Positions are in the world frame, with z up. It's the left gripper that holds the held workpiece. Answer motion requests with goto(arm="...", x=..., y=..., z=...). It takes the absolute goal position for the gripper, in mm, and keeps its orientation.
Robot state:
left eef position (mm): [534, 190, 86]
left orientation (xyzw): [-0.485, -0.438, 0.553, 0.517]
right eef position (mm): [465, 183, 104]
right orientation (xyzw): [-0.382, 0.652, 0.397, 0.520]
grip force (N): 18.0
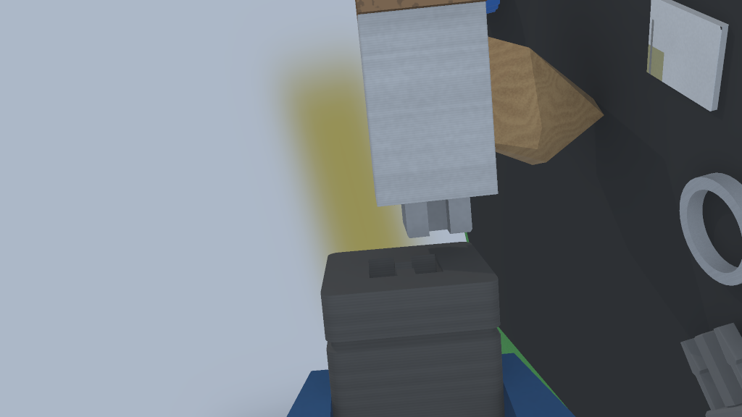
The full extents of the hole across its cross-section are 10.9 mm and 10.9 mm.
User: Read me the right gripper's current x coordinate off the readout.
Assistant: 465
